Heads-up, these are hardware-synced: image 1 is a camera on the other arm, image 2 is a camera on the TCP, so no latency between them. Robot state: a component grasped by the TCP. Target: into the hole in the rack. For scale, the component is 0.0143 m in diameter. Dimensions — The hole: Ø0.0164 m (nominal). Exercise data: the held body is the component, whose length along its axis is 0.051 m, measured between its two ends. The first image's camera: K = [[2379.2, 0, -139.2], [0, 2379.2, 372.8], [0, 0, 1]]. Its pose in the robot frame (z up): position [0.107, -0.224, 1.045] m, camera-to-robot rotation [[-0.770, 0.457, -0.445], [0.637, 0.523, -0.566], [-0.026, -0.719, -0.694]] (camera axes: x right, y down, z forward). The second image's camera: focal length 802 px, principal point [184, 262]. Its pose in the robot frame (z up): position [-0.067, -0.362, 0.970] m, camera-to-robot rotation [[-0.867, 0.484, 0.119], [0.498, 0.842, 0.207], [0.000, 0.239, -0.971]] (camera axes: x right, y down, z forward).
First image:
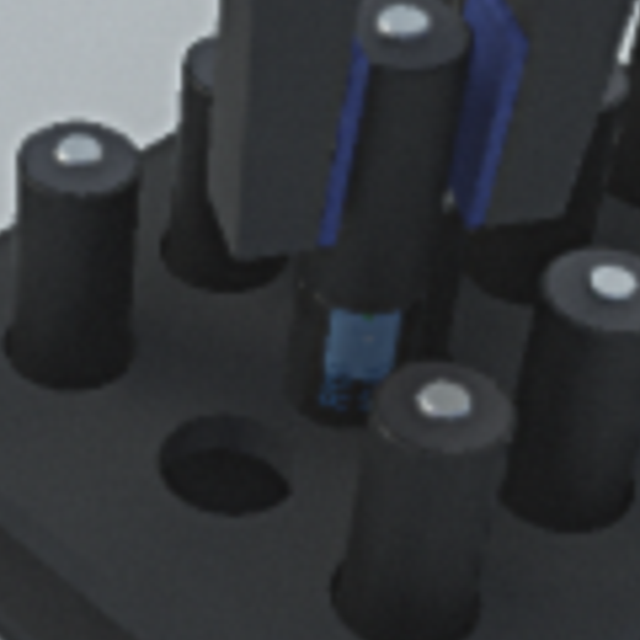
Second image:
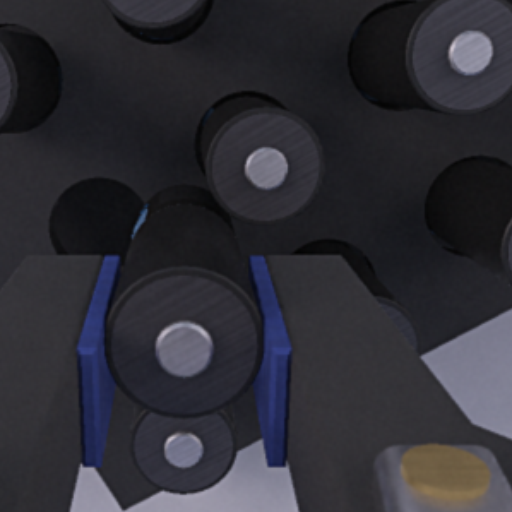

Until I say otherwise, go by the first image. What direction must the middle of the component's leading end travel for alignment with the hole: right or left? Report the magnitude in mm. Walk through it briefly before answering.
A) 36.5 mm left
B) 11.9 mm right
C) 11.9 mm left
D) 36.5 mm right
Tip at [345, 388], hole at [228, 464]
Gap along the axis ≈ 8.5 mm
Pushed straight in, it lands at [336, 440]
Its miss has a component of 104.0 px right
Scale that way ≈ 8.74 px/mm
Offset = 104.0 / 8.74 = 11.9 mm
Final answer: C
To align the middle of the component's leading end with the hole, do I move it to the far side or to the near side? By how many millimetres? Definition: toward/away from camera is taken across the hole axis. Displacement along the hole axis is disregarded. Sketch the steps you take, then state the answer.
The first image: tip at [345, 388], hole at [228, 464]
The second image: tip at [184, 231], hole at [100, 228]
Let g be the gap along the axis, d the offset away from the first image's camera, and s the offset to the right in the first image
s ≈ 11.9 mm
In the first image it looks 10.2 mm out along the axis: 0.7 g + 0.72 d - 0.02 s = 10.2
In the second image it looks -5.3 mm out along the axis: 0.22 g - 0.97 d - 0.09 s = -5.3
Solving: g = 8.5 mm, d = 6.3 mm
Final answer: 6.3 mm to the near side
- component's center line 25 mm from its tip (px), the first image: [371, 221]
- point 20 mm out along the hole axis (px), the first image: [243, 338]
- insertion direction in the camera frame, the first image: [0.03, 0.72, 0.69]
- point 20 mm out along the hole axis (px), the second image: [85, 257]
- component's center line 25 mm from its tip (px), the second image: [184, 274]
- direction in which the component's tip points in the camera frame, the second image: [0.00, -0.24, 0.97]
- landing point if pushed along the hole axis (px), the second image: [184, 220]
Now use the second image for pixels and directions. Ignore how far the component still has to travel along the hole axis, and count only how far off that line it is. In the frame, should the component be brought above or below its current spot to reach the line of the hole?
Below
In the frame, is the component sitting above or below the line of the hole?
Above
